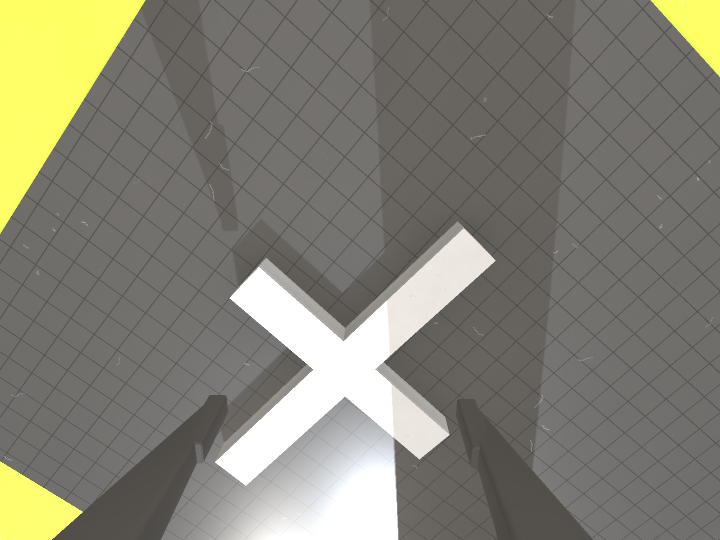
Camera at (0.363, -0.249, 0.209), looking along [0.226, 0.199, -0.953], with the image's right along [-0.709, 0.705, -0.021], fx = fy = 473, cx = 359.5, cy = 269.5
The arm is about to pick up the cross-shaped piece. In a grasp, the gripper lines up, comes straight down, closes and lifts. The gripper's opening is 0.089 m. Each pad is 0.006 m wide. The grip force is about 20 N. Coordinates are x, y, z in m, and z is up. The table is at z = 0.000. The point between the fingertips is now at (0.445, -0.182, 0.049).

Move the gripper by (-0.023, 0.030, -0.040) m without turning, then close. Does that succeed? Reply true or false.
false

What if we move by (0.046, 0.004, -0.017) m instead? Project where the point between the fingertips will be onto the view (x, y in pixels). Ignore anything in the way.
(277, 450)

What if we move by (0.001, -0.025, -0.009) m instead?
(296, 355)

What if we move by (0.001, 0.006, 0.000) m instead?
(350, 416)

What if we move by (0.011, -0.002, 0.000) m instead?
(318, 418)
